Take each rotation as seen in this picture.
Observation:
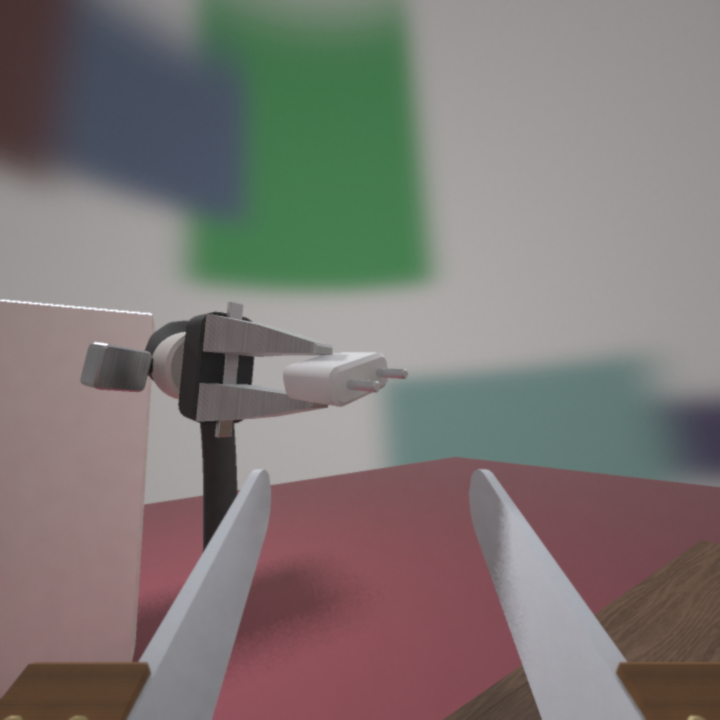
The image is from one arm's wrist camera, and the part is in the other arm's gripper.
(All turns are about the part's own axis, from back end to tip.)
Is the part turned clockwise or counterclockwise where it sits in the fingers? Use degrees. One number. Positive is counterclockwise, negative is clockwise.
18
